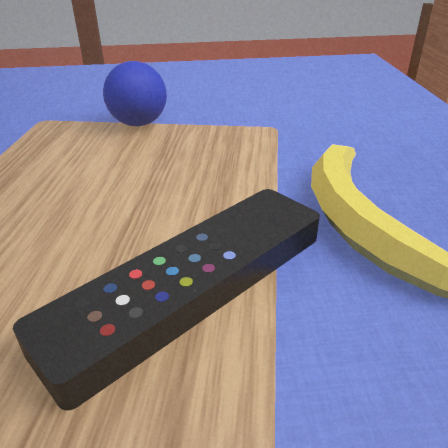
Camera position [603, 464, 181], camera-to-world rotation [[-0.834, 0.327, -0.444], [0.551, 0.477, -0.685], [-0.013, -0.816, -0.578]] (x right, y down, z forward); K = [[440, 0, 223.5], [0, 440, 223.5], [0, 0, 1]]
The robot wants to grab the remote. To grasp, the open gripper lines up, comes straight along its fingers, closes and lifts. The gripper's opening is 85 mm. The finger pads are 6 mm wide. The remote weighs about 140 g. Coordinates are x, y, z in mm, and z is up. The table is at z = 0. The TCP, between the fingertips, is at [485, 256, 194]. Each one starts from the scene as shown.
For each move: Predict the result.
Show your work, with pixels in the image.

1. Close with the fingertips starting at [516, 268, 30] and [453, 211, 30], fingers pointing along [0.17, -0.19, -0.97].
Open fingertips: [168, 226] and [207, 161]
Their height above the table: 30 mm
Way in: clear.
Between the pads: nothing. They close 10 mm short of it.
Answer: The fingers miss it, and close on air.

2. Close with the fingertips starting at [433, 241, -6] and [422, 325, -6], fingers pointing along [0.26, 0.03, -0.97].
Open fingertips: [252, 211] and [343, 265]
Their height above the table: -6 mm
Way in: a finger hits the banana at [365, 217].
Answer: A finger hits the banana on the way in.
